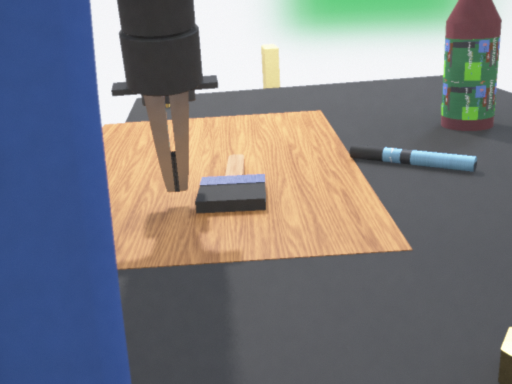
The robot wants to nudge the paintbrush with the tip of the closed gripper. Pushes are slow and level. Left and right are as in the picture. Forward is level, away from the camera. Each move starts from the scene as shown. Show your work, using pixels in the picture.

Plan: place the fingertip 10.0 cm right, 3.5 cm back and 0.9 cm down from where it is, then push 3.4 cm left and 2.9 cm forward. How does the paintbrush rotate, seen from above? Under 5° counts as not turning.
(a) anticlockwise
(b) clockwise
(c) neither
Center of mass: (233, 185)
Path: (281, 205) to (245, 196)
Looking along the push, its line passes 1.9 cm left of the center of mass.
Pushing on the left turns it clockwise.
Answer: b

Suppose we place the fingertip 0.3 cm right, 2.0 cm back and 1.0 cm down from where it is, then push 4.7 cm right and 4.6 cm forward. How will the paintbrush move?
Center of mass: (233, 185)
Path: (179, 205) to (230, 186)
Looking along the push, its line passes 0.1 cm right of the center of mass.
The fingertip meets that side 45° from head-on, so it slides along it, and the force ends up right of the center of mass.
That turns it counterclockwise.
Answer: It slides, and turns counterclockwise by about 10° (seen from above).

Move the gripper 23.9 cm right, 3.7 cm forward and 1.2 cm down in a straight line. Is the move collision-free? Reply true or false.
Path of the gripper's tip: (177, 189) to (411, 176)
Height above the table: 1.5 cm to 0.3 cm
After 4.5 cm, a finger hits the paintbrush at (222, 189).
Answer: false
